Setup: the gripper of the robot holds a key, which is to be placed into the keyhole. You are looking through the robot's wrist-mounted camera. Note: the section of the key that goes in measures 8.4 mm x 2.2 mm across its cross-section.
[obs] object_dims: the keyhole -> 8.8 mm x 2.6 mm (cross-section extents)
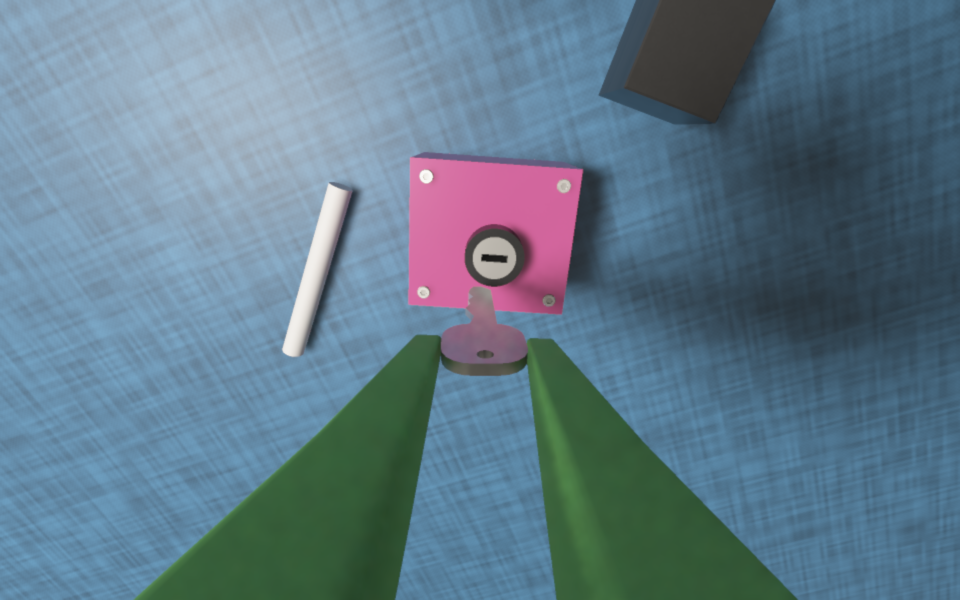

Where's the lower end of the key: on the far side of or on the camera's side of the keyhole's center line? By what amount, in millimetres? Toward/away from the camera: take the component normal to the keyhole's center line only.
far side, 8.6 mm

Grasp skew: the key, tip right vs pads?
no

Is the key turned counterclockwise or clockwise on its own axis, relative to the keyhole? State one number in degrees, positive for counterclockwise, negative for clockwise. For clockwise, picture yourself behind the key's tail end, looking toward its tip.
2

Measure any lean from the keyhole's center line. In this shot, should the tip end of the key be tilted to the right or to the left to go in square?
It should be tilted to the right.

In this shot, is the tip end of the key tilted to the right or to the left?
It's tilted to the left.

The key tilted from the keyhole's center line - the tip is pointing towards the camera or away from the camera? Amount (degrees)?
towards, 1°

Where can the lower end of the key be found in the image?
[477, 289]

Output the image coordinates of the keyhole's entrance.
[494, 258]

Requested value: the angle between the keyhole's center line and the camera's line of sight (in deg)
16°

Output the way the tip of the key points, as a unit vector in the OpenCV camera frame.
[-0.05, -0.38, 0.92]

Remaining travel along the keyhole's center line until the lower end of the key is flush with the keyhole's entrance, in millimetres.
6.4 mm

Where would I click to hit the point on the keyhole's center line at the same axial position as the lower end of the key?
[494, 263]

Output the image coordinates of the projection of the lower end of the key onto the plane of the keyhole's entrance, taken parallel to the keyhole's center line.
[477, 283]

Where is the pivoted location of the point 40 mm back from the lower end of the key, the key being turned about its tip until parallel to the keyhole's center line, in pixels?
[474, 344]

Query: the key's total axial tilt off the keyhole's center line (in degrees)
3°

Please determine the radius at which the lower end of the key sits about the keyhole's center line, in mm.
10.4 mm
